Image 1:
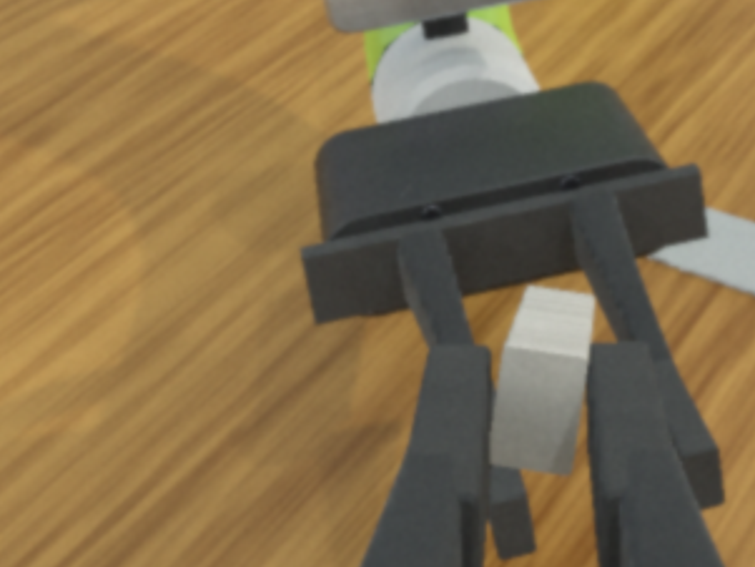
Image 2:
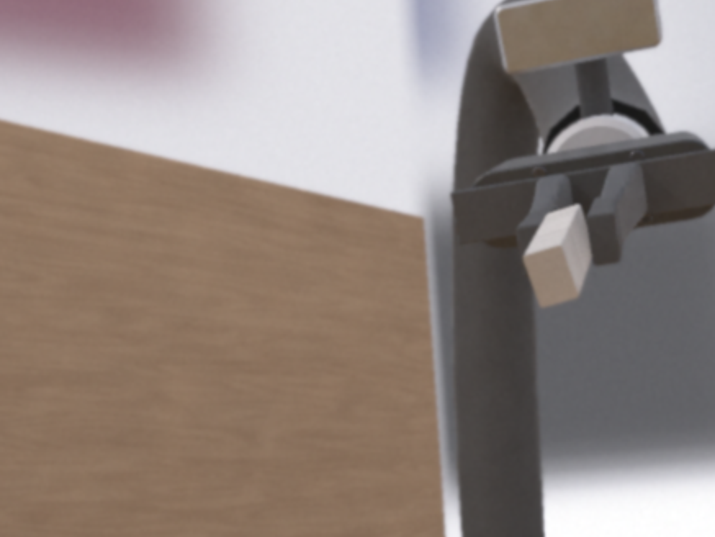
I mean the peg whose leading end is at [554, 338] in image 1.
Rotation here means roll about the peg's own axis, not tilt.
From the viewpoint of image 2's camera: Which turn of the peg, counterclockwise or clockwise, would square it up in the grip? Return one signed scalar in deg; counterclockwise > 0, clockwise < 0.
-9
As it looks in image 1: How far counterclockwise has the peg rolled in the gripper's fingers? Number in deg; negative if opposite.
-9
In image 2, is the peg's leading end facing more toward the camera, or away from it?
Toward
